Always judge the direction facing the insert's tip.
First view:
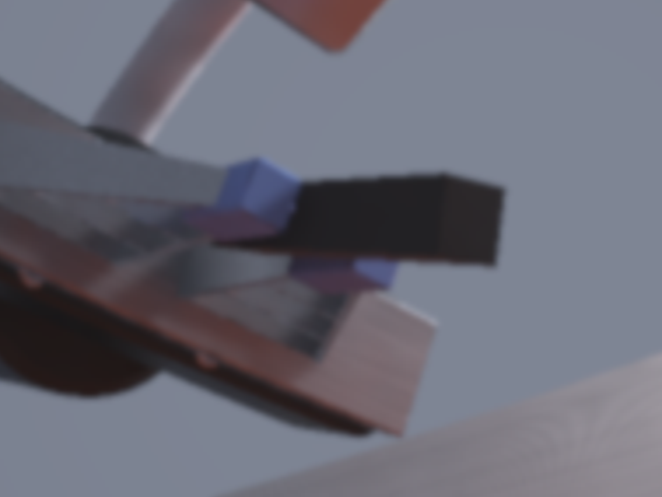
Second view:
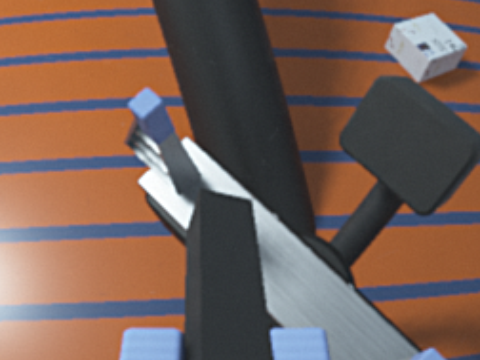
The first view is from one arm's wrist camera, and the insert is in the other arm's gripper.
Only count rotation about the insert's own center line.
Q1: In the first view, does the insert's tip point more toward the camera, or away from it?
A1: Toward
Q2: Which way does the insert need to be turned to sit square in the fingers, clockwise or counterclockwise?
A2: Clockwise
